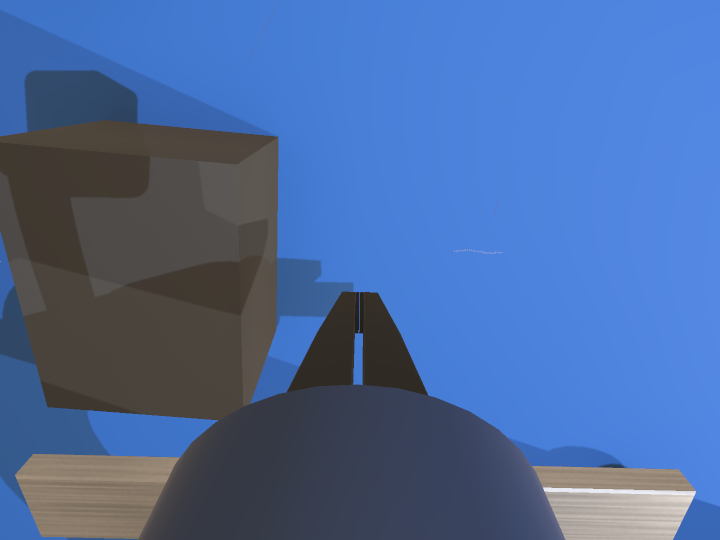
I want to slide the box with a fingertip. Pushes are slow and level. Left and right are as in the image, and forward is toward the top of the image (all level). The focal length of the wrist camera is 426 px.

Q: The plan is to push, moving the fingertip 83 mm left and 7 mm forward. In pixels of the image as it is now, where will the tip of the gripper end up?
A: (148, 283)

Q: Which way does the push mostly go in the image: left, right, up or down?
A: left

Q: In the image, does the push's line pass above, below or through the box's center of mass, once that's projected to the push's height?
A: Through it

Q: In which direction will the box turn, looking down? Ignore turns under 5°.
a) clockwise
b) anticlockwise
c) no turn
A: c

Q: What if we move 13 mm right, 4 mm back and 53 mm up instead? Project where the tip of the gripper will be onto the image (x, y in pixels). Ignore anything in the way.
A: (401, 398)

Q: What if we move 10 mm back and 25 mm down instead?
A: (360, 294)

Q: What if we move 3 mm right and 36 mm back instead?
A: (365, 373)

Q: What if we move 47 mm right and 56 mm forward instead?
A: (496, 156)

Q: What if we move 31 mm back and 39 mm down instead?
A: (360, 317)

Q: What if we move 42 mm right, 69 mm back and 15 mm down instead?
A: (445, 408)

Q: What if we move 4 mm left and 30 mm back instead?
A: (349, 361)

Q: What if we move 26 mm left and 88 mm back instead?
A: (306, 461)
